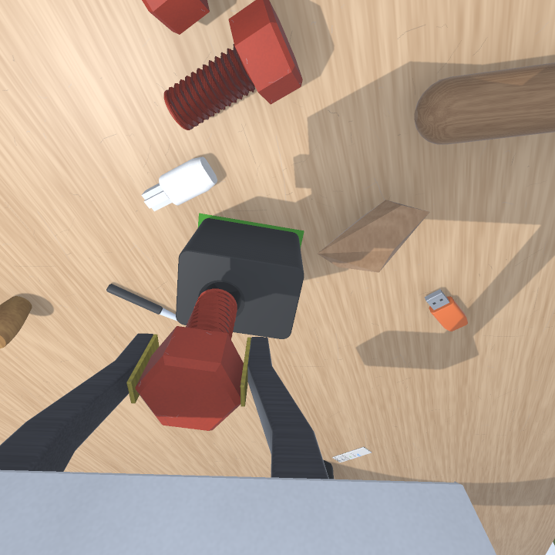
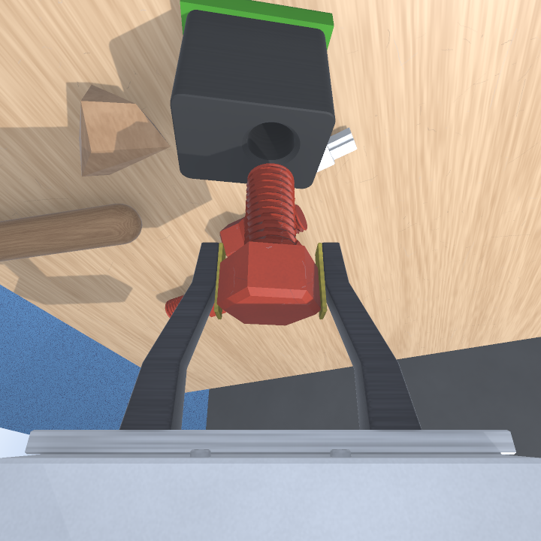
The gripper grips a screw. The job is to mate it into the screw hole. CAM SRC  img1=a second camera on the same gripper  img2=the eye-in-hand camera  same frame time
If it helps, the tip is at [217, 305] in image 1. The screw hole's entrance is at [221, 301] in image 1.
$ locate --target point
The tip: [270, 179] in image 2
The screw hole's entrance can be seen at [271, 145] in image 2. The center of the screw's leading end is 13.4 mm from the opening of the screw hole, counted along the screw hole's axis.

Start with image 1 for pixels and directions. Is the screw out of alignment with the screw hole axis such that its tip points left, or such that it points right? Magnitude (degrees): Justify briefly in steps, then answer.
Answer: Tip at [217, 305]
50 mm back along its center line: [193, 380]
If it were straight, that would be at [193, 379]
The difference has a component of 0.9 px right
At about 2.89 px/mm, that's 0.9 / 2.89 = 0.3 mm
Its back end leans asin(0.3 / 50) = 0° that way
=> 0 degrees

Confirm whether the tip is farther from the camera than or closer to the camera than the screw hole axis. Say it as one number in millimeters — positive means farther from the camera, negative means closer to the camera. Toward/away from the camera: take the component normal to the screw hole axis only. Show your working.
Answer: Image 1: tip at [217, 305], screw hole at [221, 301]
Image 2: tip at [270, 179], screw hole at [271, 145]
Let g be the gap along the axis, d the offset away from image 1's camera, and s the offset to the right in image 1
s ≈ -1.3 mm
In image 1 it looks 2.6 mm out along the axis: 0.52 g + 0.85 d + 0.01 s = 2.6
In image 2 it looks 13.1 mm out along the axis: 0.69 g - 0.69 d - 0.22 s = 13.1
Solving: g = 13.4 mm, d = -5.1 mm
=> -5.1

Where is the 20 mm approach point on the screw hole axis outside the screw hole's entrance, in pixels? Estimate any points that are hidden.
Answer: [214, 322]

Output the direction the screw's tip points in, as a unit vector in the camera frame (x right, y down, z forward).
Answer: [0.01, -0.45, 0.89]

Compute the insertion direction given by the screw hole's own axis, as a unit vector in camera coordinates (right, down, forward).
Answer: [0.01, -0.44, 0.90]

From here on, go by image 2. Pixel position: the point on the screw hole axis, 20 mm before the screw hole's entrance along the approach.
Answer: [271, 183]

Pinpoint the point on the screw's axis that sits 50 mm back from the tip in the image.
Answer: [270, 288]

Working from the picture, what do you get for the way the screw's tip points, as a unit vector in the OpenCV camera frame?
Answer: [0.00, -0.89, 0.45]

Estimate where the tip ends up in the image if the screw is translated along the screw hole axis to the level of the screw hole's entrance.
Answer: [270, 155]

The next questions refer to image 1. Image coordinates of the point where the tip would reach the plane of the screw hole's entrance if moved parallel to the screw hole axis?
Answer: [221, 292]
